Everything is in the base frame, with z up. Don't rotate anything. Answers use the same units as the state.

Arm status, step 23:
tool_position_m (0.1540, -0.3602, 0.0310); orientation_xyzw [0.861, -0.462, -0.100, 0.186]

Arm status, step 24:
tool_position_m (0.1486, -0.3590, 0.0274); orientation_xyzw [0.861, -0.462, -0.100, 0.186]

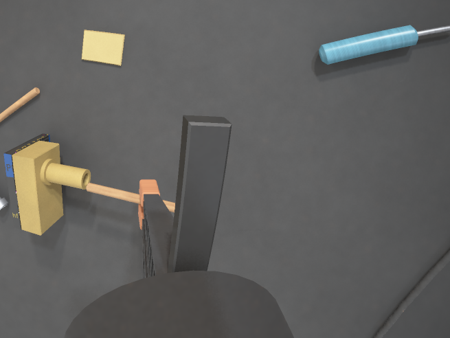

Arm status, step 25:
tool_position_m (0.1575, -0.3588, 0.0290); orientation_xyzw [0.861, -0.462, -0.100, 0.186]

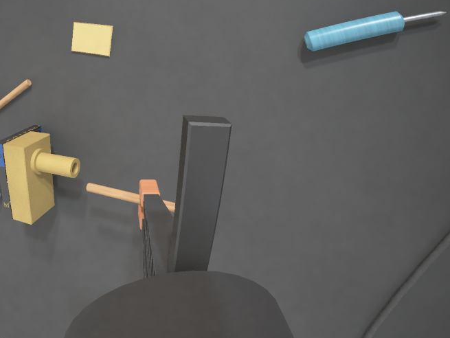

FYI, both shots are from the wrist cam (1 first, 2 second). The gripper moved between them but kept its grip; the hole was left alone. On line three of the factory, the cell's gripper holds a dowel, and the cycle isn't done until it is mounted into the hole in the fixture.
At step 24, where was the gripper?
(0.1486, -0.3590, 0.0274)
